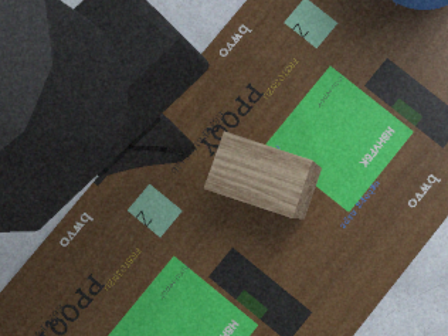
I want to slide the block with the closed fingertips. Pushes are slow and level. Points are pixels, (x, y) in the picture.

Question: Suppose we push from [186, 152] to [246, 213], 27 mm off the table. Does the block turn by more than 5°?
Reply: Yes
